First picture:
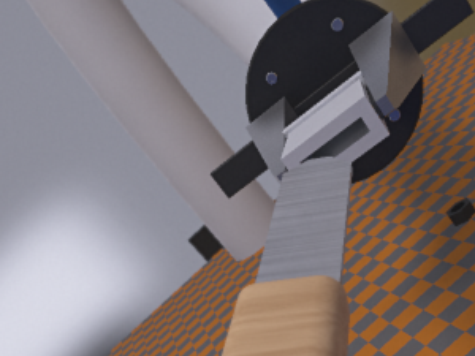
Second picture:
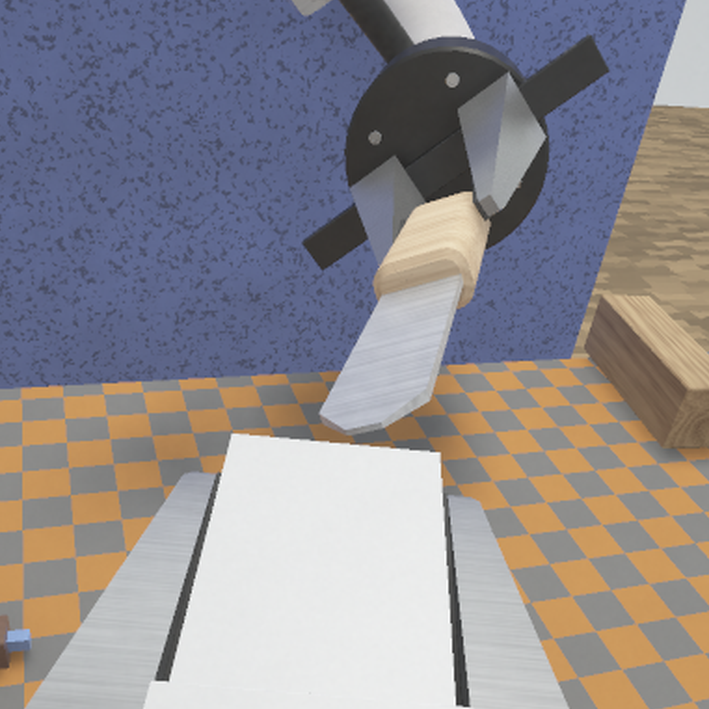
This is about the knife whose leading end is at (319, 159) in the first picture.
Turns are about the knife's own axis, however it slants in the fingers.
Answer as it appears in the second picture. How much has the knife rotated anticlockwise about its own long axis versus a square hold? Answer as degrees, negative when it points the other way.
-17
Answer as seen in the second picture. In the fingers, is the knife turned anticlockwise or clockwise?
clockwise
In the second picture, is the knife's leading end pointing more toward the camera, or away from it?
toward
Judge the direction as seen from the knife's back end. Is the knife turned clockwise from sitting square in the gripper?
no
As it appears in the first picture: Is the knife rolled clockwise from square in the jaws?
no
